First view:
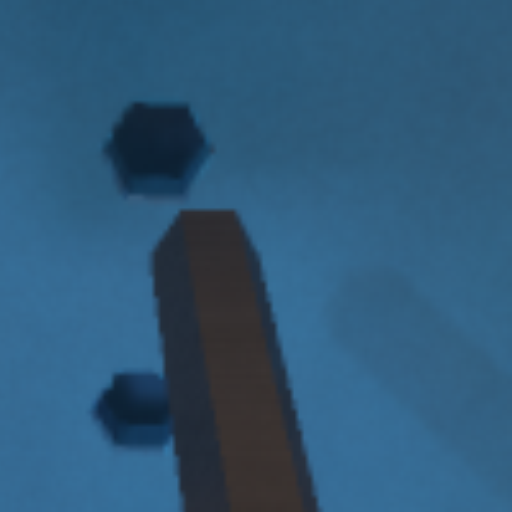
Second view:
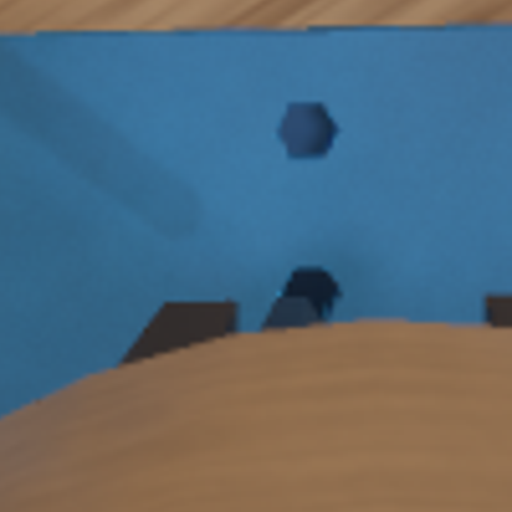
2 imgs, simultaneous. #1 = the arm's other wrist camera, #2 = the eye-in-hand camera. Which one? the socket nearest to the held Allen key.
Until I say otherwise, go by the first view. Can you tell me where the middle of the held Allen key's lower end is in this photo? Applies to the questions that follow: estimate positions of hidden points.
(203, 252)

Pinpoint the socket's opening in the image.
(157, 153)

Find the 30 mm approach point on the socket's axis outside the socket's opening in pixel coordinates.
(140, 315)

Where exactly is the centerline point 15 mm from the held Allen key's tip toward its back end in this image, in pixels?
(224, 368)

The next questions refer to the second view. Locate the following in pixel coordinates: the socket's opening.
(310, 294)

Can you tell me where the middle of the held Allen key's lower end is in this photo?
(292, 321)

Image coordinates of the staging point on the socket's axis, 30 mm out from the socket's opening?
(330, 343)

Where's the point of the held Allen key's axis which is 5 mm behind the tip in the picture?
(291, 327)

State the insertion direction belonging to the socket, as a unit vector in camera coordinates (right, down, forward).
[-0.13, -0.11, 0.99]

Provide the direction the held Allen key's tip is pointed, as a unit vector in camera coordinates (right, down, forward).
[-0.02, -0.02, 1.00]

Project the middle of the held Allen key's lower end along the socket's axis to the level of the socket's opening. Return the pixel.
(283, 293)

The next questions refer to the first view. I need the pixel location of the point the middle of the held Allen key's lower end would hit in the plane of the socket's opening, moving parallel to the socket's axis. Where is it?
(206, 158)

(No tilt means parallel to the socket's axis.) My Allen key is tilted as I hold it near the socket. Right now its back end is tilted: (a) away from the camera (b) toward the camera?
a

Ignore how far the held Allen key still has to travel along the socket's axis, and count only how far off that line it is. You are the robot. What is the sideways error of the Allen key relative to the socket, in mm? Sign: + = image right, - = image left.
+4 mm

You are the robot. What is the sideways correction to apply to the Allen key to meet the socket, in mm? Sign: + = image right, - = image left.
-4 mm
